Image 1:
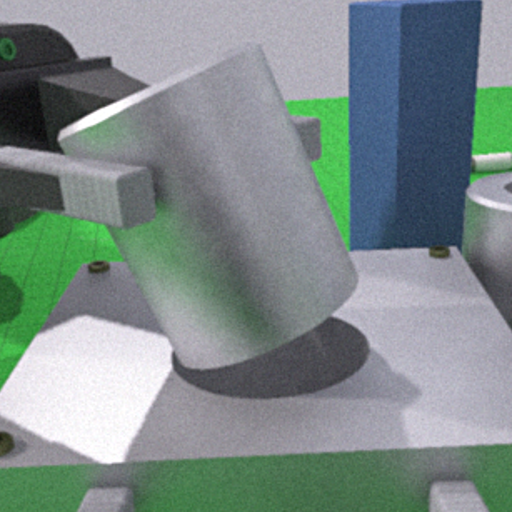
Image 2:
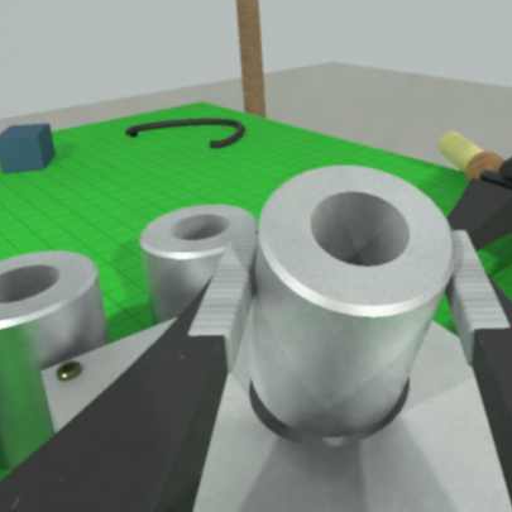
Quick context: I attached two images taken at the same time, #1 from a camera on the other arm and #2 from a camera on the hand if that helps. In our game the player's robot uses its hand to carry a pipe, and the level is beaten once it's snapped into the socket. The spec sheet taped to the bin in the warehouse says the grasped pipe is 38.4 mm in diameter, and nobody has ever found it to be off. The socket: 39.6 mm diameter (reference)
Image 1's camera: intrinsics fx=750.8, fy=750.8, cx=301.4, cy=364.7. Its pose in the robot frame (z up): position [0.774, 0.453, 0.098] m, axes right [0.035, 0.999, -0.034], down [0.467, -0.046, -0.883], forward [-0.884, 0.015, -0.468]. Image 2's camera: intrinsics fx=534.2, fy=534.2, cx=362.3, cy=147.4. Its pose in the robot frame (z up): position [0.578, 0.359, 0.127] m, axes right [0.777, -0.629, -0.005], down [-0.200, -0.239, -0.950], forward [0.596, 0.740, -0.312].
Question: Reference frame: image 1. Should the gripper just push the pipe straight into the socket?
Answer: No. Tilt the pipe's back end 21° to the right and 5° toward the viewer, pivoting on its lower end. Then slide it straight in.
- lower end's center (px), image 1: x=267, y=314
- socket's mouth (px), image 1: x=270, y=348
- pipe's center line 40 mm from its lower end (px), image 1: x=172, y=118
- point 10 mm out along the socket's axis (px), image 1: x=267, y=302
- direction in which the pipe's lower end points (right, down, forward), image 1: [0.40, 0.84, 0.37]
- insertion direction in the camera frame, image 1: [0.03, 0.88, 0.47]
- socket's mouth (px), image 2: x=329, y=379
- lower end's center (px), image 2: x=329, y=355
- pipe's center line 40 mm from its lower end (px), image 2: x=355, y=246
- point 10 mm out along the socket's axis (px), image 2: x=328, y=346
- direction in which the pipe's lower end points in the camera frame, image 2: [-0.17, 0.78, 0.60]
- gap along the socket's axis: 7.3 mm
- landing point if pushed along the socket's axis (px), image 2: x=329, y=380
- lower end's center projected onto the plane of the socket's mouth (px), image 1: x=269, y=348
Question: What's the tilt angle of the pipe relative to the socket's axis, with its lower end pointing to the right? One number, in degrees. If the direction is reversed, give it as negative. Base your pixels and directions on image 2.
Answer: -8
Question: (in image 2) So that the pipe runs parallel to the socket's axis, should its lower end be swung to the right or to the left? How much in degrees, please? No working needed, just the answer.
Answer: right, 8°
